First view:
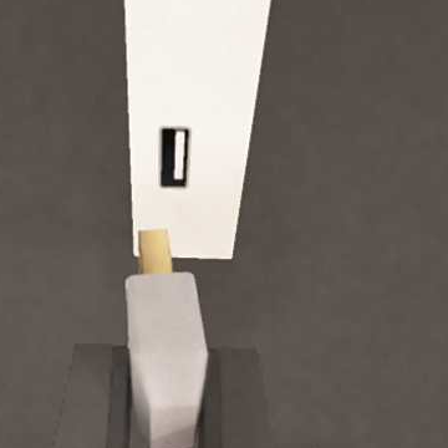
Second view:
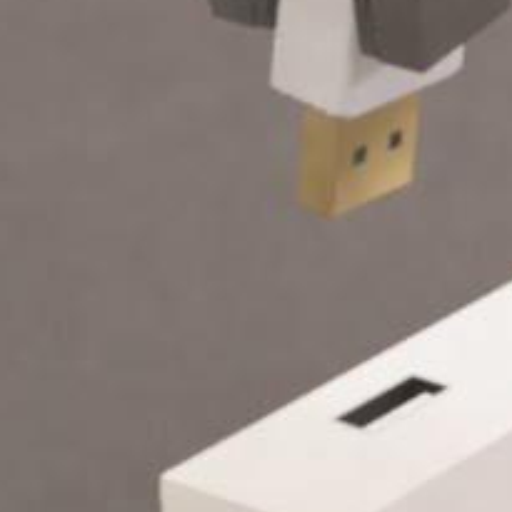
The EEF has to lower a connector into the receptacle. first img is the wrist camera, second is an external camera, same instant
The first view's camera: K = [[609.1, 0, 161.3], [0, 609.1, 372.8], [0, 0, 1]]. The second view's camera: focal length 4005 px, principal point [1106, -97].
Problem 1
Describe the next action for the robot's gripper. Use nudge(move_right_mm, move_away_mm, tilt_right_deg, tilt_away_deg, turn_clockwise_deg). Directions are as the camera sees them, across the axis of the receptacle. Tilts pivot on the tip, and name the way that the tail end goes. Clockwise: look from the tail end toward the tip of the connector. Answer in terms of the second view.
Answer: nudge(3.6, -0.3, -6, 3, 0)
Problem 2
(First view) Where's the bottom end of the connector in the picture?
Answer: [152, 257]
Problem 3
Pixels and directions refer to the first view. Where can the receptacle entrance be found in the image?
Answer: [174, 159]
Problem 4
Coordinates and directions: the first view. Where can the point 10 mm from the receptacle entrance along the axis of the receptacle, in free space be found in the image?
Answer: [173, 196]
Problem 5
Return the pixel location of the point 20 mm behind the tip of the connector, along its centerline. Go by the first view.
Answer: [164, 357]
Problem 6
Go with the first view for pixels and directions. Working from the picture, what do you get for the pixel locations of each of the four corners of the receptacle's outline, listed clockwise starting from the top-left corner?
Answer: [161, 127], [189, 128], [186, 187], [160, 186]
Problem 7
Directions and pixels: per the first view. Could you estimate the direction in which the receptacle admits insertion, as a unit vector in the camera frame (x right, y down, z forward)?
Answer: [0.03, -0.83, 0.56]
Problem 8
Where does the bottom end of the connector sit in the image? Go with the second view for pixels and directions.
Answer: [353, 193]
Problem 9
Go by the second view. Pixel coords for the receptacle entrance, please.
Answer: [392, 403]
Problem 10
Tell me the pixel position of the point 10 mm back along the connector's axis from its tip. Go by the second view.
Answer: [364, 99]
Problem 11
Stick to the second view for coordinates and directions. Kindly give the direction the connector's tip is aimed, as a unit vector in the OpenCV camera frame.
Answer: [-0.17, 0.92, 0.35]
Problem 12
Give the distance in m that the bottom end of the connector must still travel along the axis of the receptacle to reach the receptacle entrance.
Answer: 0.0223 m
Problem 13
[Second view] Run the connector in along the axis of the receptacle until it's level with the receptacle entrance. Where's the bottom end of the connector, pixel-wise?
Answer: [354, 403]
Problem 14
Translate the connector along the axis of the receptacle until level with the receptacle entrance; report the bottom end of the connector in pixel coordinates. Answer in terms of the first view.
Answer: [157, 168]
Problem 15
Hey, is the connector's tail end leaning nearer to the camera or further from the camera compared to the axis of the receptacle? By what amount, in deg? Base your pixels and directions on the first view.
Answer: 1° nearer
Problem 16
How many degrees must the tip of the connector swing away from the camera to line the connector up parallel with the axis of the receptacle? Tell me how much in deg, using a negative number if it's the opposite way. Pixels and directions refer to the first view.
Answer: -1
